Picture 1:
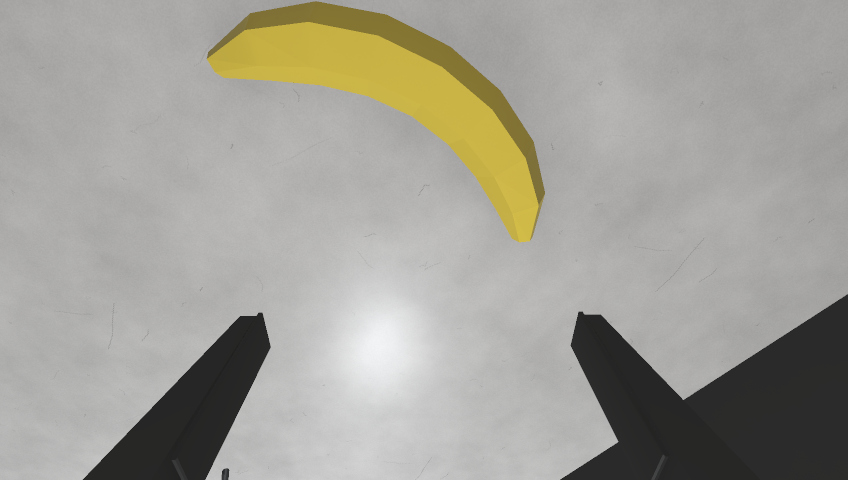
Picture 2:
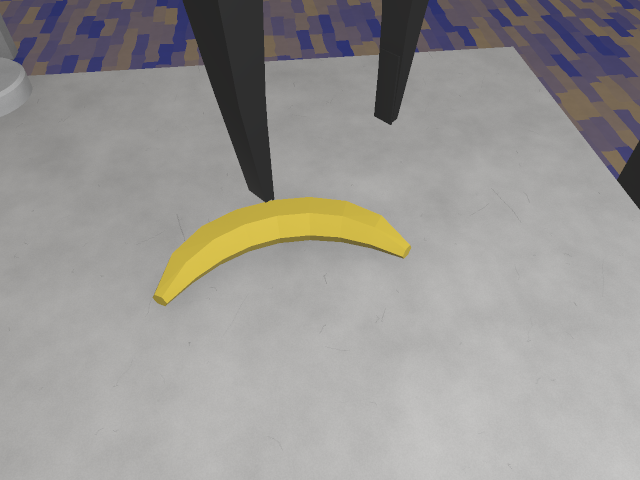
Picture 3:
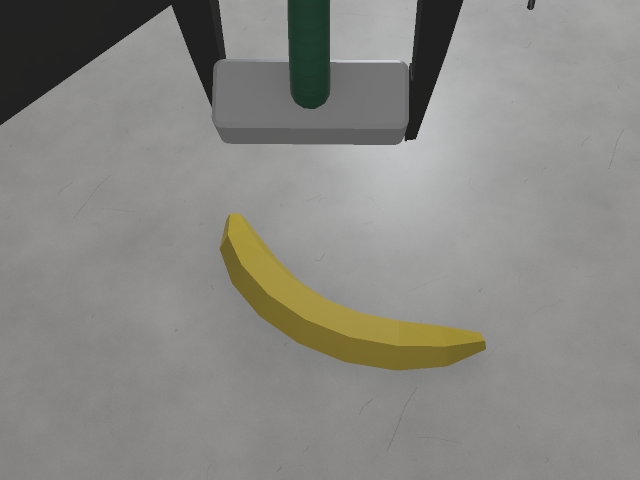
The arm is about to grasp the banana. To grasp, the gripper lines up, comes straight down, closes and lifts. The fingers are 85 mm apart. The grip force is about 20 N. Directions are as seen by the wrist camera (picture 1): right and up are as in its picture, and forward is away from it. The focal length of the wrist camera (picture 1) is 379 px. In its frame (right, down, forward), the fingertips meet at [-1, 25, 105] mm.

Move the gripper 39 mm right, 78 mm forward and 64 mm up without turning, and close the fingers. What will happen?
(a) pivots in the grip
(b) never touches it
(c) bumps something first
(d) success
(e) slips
d

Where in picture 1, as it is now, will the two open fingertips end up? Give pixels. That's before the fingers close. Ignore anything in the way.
[414, 157] and [590, 157]

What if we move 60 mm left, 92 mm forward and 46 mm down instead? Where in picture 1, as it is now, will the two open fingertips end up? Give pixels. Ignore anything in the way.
[224, 377] and [388, 376]
